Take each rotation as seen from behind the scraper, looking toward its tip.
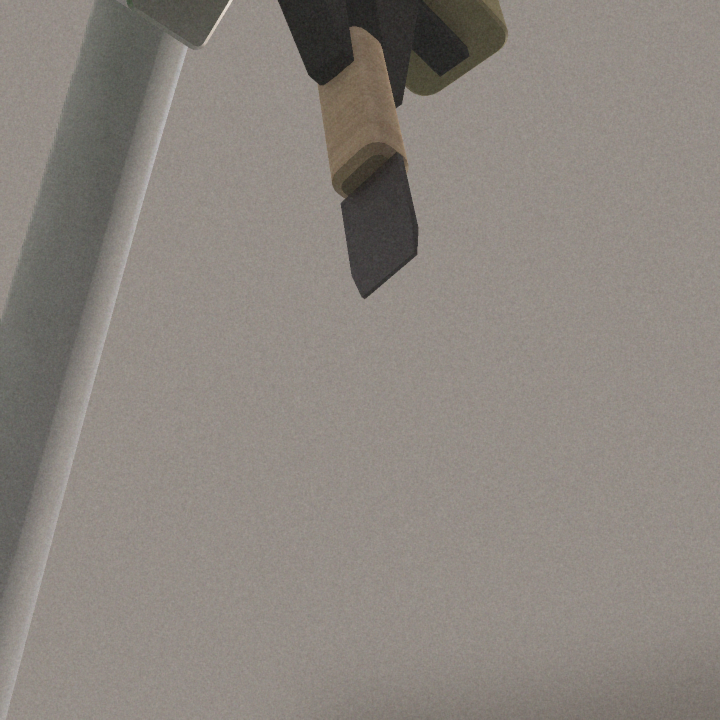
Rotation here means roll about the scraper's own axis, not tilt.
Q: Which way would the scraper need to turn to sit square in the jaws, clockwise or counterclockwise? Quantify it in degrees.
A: counterclockwise, 6°
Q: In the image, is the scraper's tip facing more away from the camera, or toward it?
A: toward
